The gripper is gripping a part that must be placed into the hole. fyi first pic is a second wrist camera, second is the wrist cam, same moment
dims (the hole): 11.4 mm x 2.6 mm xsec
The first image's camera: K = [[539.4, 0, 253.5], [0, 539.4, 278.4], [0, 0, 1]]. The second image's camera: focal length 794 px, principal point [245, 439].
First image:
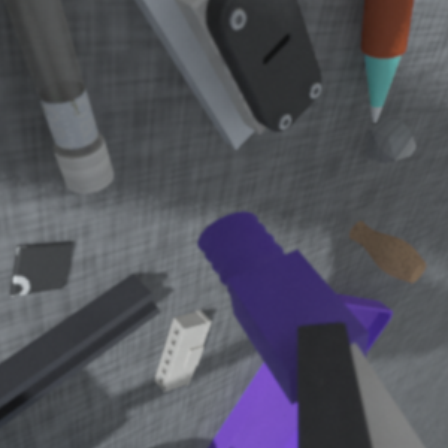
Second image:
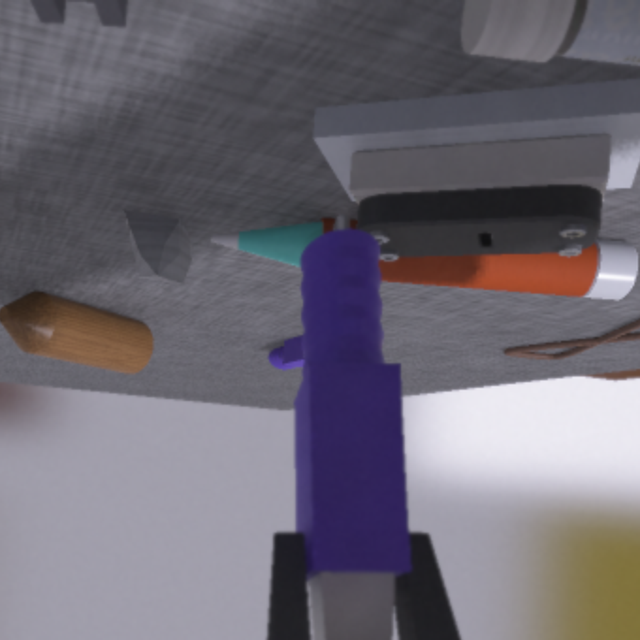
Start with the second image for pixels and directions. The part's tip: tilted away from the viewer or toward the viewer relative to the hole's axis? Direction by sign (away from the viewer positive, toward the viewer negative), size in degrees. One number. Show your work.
If it were straight, the part would be seen about 73° from end-on
It's seen about 61° from end-on
Its rear end leans 73 - 61 = 12° toward the viewer, so its tip points away from the viewer
So: +12
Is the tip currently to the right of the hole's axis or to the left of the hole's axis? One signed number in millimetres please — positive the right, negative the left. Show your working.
Tip at [338, 230], hole at [485, 241]
Gap along the axis ≈ 11.3 mm
Pushed straight in, it lands at [342, 169]
Its miss has a component of 145.7 px to the left
Scale that way ≈ 4.97 px/mm
Offset = 145.7 / 4.97 = 29.3 mm
So: -29.3
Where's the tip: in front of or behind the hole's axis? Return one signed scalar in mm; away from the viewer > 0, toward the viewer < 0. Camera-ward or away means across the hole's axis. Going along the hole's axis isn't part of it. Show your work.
The second image: tip at [338, 230], hole at [485, 241]
The first image: tip at [220, 222], hole at [277, 49]
Let g be the gap along the axis, d the offset away from the second image's camera, and s the offset to the right in the second image
s ≈ -29.3 mm
In the second image it looks -2.2 mm out along the axis: 0.96 g + 0.29 d + 0.02 s = -2.2
In the first image it looks 52.0 mm across the axis (down is positive): -0.79 d - 0.62 s = 52.0
Solving: g = 11.3 mm, d = -42.8 mm
So: -42.8
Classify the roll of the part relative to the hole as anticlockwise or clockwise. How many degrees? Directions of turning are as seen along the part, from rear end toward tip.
22° clockwise
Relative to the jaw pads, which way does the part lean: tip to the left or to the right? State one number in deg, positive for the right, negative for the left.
0
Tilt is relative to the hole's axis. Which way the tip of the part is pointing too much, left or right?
It points too much to the left.
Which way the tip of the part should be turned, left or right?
It should be turned to the right.
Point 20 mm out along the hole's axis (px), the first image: [325, 74]
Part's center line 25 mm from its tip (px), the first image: [257, 272]
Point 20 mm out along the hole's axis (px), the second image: [480, 327]
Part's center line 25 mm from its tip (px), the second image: [342, 359]
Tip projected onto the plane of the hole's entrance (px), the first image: [199, 205]
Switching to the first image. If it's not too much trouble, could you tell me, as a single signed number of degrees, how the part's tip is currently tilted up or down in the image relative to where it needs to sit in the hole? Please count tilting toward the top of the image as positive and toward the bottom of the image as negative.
+7°
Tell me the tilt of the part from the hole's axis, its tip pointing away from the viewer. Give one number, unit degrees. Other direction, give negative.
+11
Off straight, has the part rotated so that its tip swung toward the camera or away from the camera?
Away from the camera
